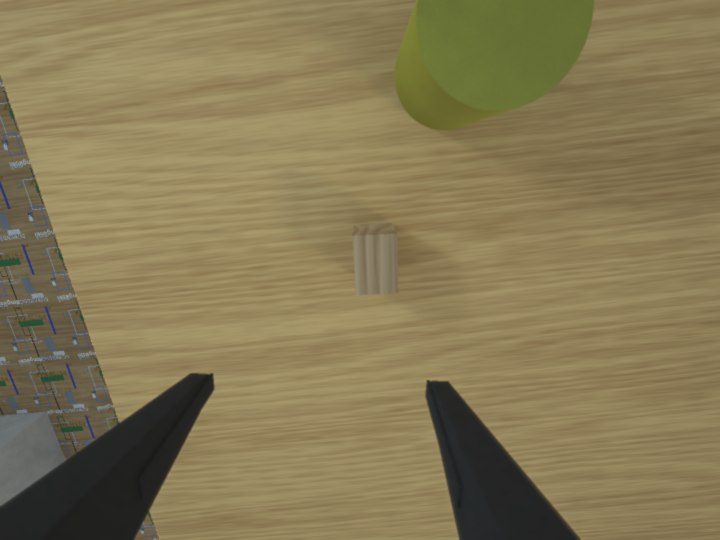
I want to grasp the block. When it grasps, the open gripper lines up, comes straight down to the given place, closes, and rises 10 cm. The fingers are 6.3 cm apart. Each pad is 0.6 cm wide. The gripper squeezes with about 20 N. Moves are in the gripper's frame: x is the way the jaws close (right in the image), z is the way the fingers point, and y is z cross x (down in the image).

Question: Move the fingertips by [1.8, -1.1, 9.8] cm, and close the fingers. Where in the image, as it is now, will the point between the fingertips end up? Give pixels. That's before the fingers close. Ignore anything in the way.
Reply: [372, 264]

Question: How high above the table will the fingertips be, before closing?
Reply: 2.2 cm

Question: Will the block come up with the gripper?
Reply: Yes
